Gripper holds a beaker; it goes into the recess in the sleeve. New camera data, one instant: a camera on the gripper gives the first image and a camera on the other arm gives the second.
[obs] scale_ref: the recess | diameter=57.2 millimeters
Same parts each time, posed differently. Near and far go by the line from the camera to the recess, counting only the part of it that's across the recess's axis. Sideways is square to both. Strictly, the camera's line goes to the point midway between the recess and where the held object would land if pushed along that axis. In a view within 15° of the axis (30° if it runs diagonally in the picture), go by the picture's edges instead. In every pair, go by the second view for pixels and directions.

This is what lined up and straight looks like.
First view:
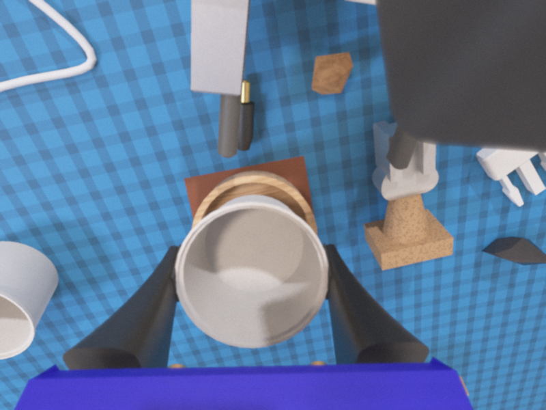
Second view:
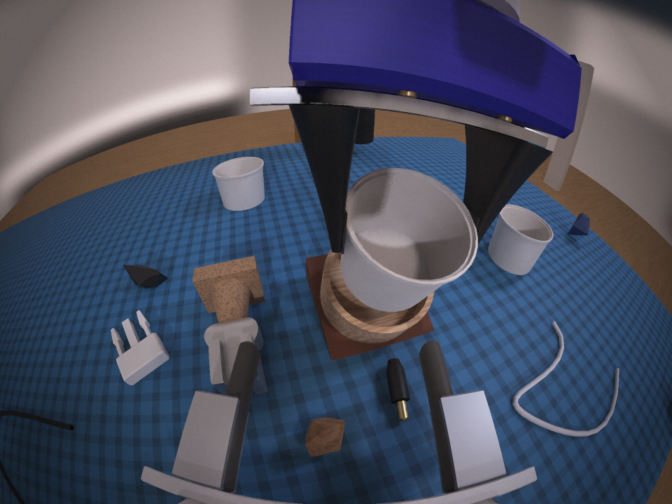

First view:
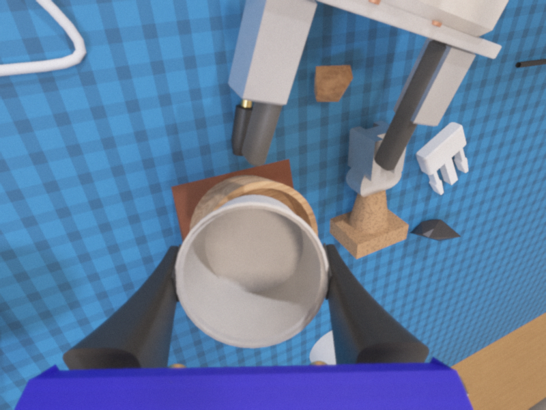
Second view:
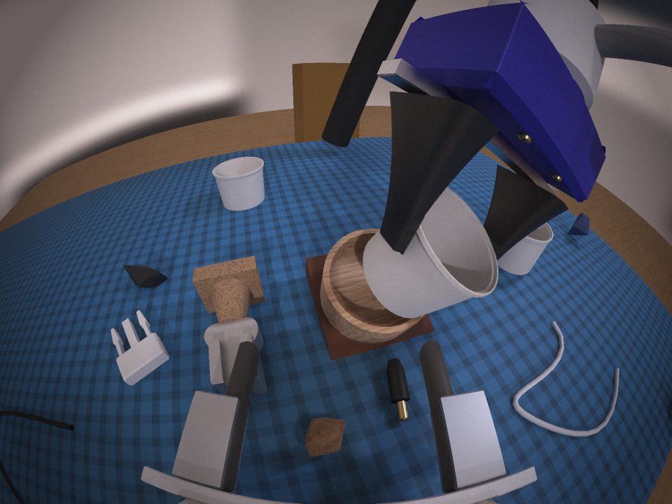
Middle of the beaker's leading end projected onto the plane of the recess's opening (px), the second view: [396, 280]
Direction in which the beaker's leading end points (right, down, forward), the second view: [-0.46, 0.46, 0.76]
